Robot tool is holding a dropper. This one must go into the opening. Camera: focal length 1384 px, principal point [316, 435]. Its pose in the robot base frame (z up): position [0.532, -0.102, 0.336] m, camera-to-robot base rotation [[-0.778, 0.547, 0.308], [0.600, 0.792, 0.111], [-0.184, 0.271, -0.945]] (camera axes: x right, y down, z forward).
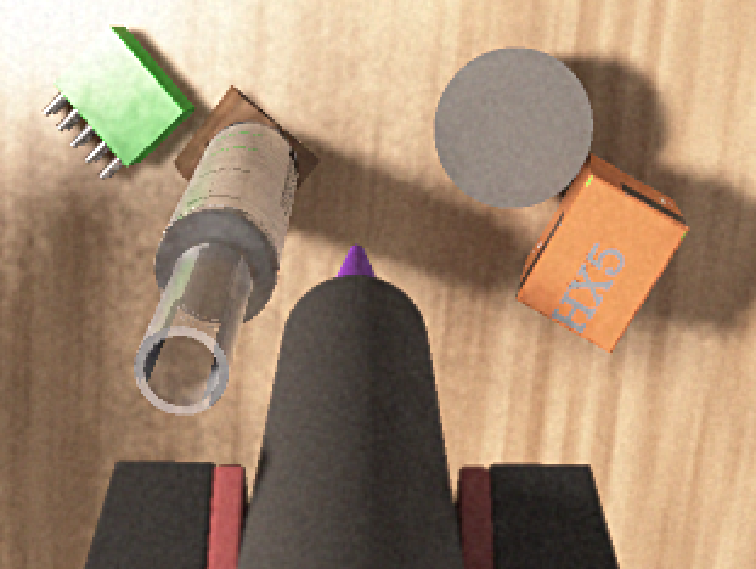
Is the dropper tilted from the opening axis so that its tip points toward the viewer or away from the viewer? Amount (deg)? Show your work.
If it were straight, the dropper would be seen about 16° from end-on
It's seen about 13° from end-on
Its back end leans 16 - 13 = 3° toward the viewer, so its tip points away from the viewer
Answer: 3 deg away

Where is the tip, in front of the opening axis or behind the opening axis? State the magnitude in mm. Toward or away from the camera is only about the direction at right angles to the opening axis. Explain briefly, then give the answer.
Tip at [357, 252], opening at [181, 371]
Gap along the axis ≈ 0.2 mm
Pushed straight in, it lands at [357, 251]
Its miss has a component of 152.2 px toward the viewer
Scale that way ≈ 6.47 px/mm
Offset = 152.2 / 6.47 = 23.5 mm
Answer: 23.5 mm in front

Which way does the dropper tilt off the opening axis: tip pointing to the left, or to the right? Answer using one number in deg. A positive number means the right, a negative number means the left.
1

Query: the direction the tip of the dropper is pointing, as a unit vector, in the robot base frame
[0.07, -0.16, -0.99]

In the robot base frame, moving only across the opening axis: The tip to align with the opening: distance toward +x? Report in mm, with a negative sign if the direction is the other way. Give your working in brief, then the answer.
Move to the right ≈ -21.8 mm, along [-0.64, 0.75, -0.18]
Move away from the viewer ≈ 23.5 mm, along [0.77, 0.63, -0.09]
x: -21.8 × -0.64 + 23.5 × 0.77 = 32.0 mm
Answer: 32.0

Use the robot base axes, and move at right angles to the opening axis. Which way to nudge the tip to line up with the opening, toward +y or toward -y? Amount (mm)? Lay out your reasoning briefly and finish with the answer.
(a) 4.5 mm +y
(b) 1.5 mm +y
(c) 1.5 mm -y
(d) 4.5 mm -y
Move to the right ≈ -21.8 mm, along [-0.64, 0.75, -0.18]
Move away from the viewer ≈ 23.5 mm, along [0.77, 0.63, -0.09]
y: -21.8 × 0.75 + 23.5 × 0.63 = -1.5 mm
Answer: c

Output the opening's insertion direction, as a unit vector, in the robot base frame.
[0.05, -0.19, -0.98]

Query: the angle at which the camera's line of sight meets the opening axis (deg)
22

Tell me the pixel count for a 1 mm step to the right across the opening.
6.7

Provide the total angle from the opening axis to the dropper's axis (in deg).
3
